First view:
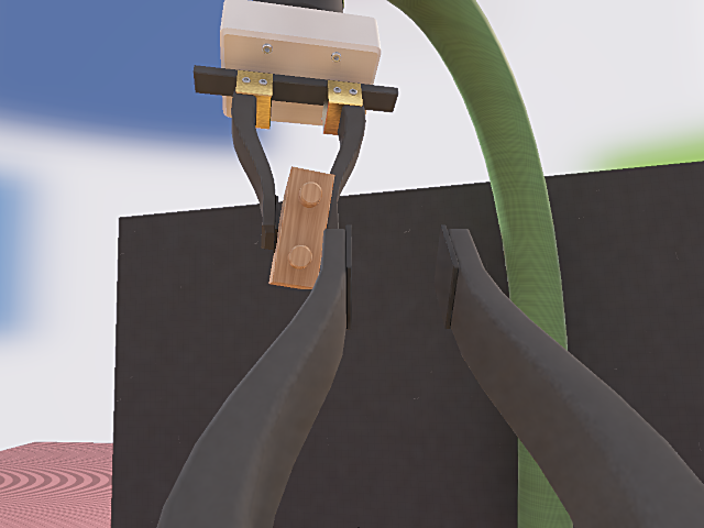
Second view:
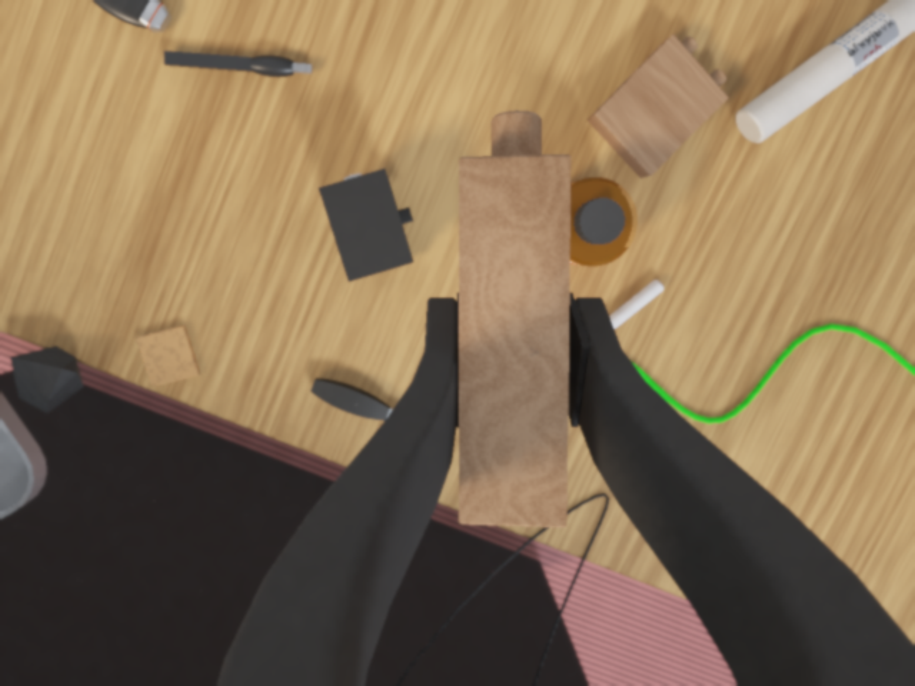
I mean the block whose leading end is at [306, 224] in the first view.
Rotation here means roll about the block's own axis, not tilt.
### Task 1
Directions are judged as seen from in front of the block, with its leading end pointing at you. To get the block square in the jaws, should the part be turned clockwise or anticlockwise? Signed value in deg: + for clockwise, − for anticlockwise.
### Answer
-7
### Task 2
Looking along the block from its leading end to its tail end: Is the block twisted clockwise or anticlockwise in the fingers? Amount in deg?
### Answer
7° clockwise
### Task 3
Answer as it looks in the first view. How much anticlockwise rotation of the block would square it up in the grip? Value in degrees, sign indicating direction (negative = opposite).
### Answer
7
